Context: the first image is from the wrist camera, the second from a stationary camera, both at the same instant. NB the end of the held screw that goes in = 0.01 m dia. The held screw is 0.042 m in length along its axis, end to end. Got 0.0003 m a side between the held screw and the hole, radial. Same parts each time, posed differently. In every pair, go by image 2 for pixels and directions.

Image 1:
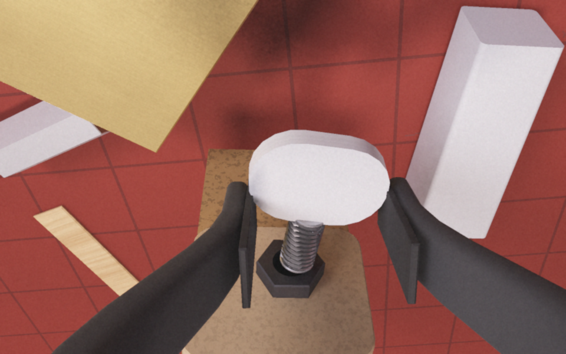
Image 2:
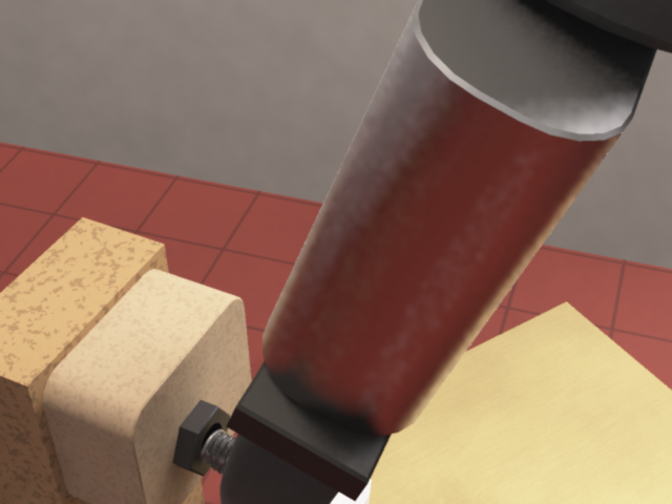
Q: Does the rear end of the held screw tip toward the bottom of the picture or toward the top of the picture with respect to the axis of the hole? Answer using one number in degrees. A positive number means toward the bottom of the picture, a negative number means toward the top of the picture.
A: 8
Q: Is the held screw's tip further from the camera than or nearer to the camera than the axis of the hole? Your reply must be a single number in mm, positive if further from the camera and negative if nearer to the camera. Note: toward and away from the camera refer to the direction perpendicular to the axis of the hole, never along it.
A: -1.3
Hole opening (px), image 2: [211, 442]
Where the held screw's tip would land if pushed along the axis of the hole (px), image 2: [208, 444]
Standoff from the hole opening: 1.2 mm

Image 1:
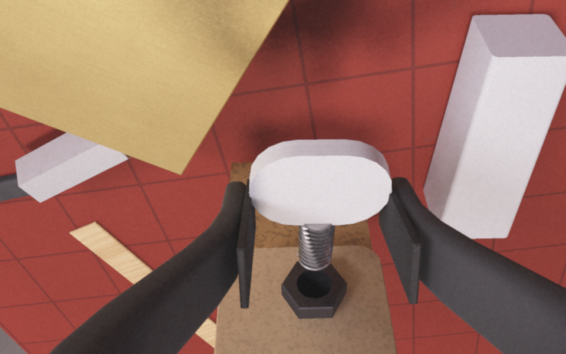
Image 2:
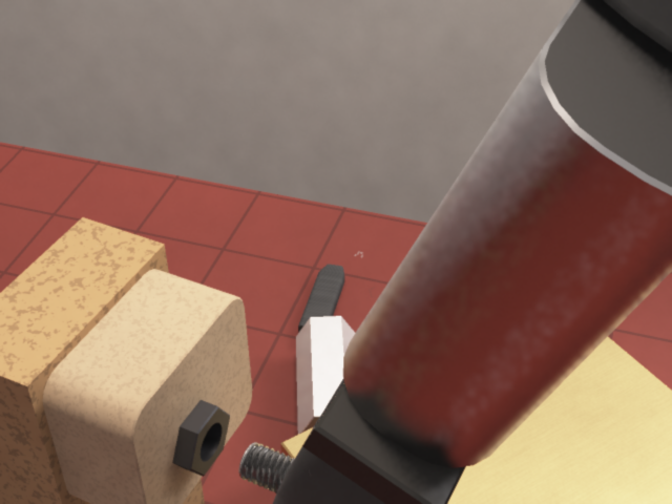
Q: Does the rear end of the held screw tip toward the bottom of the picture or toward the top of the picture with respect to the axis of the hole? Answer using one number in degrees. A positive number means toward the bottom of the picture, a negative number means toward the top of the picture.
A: 1
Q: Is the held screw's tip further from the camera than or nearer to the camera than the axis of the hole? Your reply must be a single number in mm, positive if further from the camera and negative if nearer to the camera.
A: 1.2
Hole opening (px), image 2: [211, 442]
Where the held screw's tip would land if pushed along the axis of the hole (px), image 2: [211, 445]
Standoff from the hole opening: 10.8 mm

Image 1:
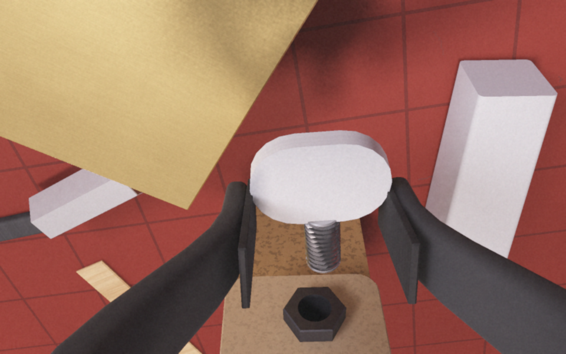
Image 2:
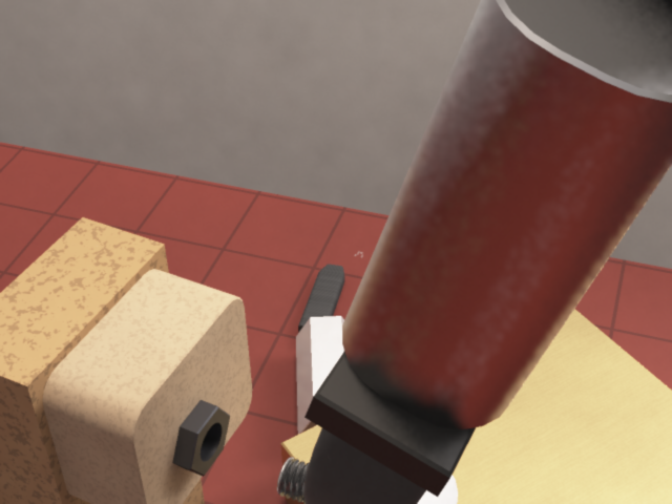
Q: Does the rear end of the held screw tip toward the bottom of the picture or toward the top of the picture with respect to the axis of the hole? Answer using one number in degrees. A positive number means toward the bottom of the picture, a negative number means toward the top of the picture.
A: -3
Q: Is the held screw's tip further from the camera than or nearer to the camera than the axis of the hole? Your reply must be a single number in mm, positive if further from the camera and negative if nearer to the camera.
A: -2.4
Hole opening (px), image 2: [211, 442]
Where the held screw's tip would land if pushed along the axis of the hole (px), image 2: [206, 444]
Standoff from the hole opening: 22.7 mm

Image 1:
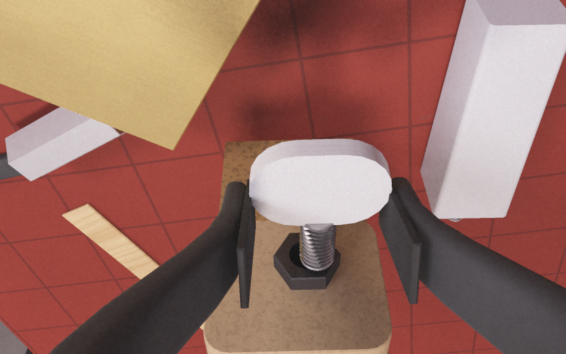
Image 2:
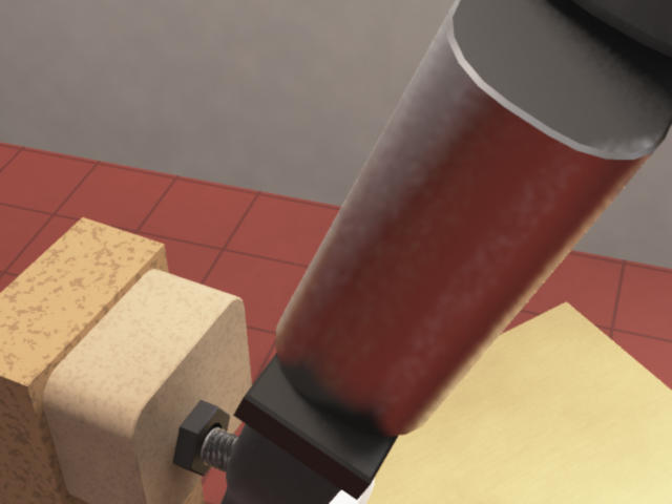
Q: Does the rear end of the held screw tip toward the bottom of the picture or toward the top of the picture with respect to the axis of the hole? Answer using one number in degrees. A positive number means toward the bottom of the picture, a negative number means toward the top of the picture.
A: 0
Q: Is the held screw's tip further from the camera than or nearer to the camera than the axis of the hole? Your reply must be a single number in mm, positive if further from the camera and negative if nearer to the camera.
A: -3.6
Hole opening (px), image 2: [211, 442]
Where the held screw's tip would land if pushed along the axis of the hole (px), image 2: [204, 443]
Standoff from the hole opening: 1.6 mm
